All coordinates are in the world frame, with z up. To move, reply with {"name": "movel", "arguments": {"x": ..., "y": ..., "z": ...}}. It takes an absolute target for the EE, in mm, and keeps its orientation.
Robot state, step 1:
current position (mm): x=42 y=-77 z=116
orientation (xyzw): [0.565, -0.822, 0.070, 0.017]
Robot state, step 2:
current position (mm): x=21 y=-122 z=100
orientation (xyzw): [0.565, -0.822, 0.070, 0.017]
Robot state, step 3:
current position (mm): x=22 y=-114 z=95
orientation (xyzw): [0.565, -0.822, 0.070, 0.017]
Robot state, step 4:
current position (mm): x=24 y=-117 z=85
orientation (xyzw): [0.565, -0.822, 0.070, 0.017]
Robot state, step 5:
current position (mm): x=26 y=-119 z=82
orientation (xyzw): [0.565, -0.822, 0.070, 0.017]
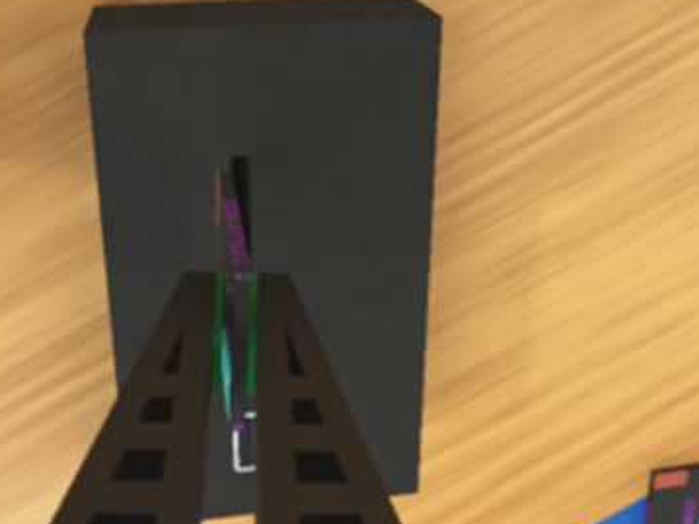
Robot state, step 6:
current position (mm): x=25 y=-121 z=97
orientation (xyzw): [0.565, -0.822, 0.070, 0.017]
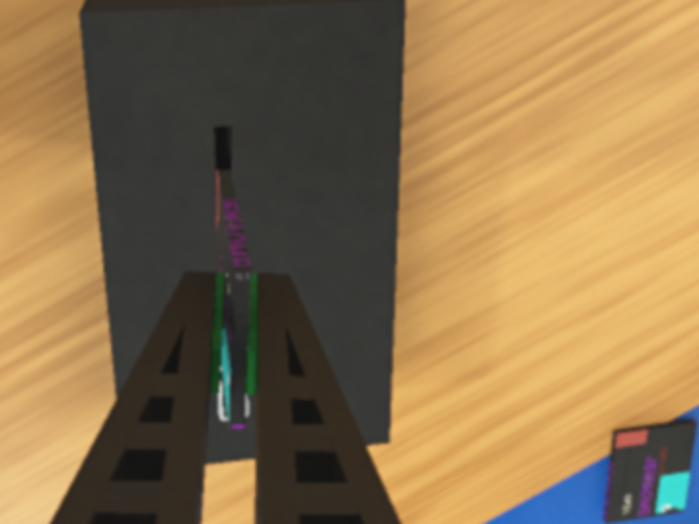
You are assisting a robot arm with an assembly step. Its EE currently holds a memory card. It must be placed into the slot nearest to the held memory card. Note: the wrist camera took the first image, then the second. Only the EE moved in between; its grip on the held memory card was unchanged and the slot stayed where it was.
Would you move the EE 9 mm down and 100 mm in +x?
{"name": "movel", "arguments": {"x": 125, "y": -121, "z": 88}}
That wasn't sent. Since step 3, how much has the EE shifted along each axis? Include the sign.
x=3 y=-7 z=2
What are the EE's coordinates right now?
x=25 y=-121 z=97
